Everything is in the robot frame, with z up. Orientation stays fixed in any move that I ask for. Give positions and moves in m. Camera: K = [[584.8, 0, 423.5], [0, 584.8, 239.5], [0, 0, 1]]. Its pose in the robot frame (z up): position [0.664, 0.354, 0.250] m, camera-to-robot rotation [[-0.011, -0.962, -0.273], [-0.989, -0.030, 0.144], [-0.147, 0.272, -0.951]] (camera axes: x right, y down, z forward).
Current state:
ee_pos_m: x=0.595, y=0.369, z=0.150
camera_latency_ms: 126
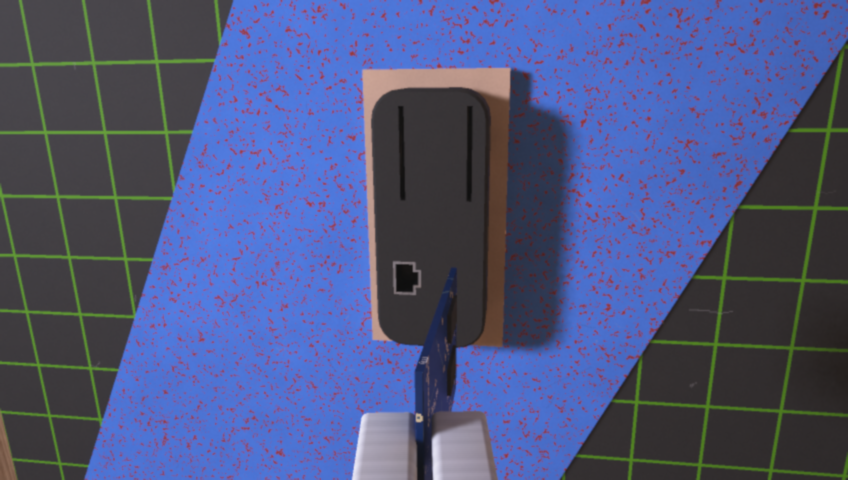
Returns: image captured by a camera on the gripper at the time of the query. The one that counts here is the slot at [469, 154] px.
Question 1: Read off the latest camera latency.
126 ms
